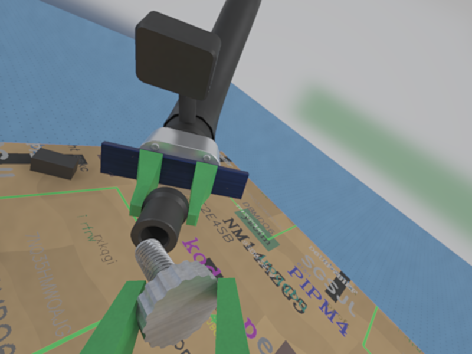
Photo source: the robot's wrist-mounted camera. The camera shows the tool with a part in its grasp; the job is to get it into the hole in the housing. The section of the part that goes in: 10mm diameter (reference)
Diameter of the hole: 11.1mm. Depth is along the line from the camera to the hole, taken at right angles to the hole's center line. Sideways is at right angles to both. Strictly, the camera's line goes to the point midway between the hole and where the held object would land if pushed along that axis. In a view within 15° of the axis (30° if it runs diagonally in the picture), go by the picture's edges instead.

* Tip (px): (147, 249)
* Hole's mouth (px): (154, 238)
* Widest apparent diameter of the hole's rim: 28 px
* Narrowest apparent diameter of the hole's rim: 21 px
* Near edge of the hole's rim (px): (158, 228)
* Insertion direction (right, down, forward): [-0.05, -0.43, 0.90]
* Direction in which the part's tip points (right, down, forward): [-0.61, -0.36, 0.70]
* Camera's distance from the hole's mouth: 10.7 cm
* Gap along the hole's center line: 8.5 mm
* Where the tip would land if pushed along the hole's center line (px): (153, 235)
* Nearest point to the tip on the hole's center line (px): (148, 252)
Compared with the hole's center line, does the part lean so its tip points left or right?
Left
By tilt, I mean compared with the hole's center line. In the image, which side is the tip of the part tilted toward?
Left
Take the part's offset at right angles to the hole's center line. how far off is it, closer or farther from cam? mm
closer, 1.3 mm
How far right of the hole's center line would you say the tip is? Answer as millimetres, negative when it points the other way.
-0.7
